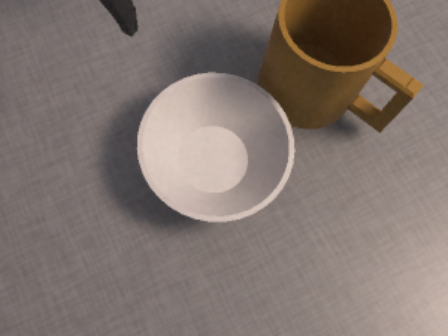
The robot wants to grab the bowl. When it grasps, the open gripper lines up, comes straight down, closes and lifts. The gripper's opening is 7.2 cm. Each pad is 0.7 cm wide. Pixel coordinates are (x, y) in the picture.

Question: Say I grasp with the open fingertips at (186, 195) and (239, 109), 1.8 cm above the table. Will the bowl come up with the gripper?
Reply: No
